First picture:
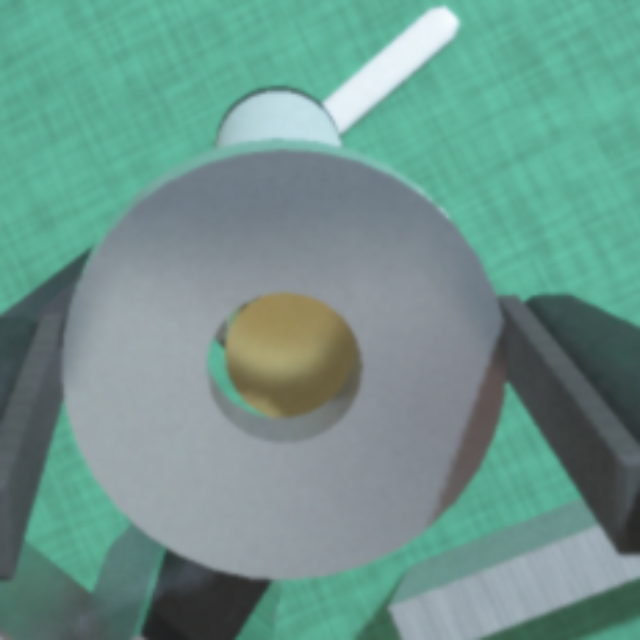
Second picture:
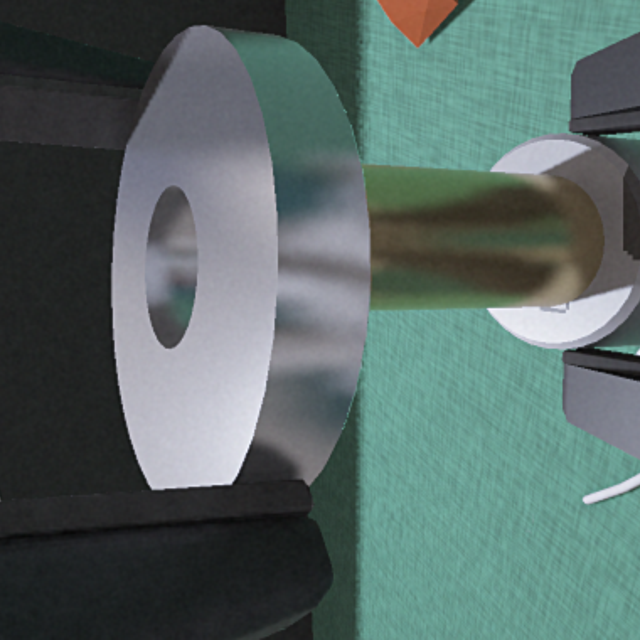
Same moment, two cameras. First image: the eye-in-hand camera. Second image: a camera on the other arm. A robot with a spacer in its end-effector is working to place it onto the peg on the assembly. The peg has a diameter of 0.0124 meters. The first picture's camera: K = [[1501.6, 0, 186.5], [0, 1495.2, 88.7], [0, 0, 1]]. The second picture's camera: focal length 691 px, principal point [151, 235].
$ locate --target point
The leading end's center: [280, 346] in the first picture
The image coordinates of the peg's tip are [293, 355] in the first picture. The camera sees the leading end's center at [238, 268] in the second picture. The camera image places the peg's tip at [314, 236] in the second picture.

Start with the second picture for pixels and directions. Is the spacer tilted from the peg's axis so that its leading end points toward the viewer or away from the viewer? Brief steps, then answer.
If it were straight, the spacer would be seen about 64° from end-on
It's seen about 66° from end-on
Its tail end leans 66 - 64 = 2° away from the viewer, so its leading end points toward the viewer
=> Toward
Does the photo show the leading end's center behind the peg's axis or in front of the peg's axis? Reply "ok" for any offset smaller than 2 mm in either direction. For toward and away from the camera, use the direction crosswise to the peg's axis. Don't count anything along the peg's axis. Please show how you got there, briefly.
The second picture: leading end at [238, 268], peg at [314, 236]
The first picture: leading end at [280, 346], peg at [293, 355]
Let g be the gap along the axis, d the offset away from the second picture's camera, and s the offset downward in the second picture
s ≈ 2.7 mm
In the second picture it looks 5.9 mm out along the axis: 0.85 g + 0.53 d - 0.01 s = 5.9
In the first picture it looks -0.8 mm out along the axis: 0.3 g - 0.7 d - 0.64 s = -0.8
Solving: g = 6.2 mm, d = 1.3 mm
=> ok
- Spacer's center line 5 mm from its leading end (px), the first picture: [283, 364]
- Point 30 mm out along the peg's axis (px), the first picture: [303, 485]
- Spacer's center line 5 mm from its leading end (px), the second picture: [180, 266]
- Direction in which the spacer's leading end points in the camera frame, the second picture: [0.95, 0.04, 0.29]
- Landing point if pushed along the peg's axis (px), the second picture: [305, 268]
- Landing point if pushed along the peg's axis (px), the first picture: [279, 326]
